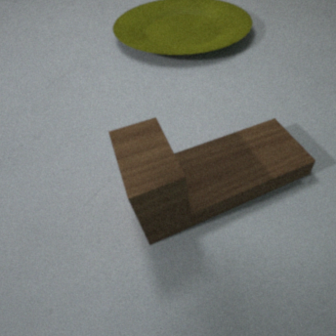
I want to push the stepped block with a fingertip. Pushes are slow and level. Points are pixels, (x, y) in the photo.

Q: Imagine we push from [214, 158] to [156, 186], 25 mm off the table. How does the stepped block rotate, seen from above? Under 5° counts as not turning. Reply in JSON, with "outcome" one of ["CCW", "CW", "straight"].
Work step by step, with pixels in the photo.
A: In the photo, it goes mostly left.
The center of mass is at [199, 172]. Projected to the push's height, it's at [199, 166].
The push's line passes through the center of mass.
Pushing left, through the center of mass, slides it with almost no turn.
Answer: {"outcome": "straight"}
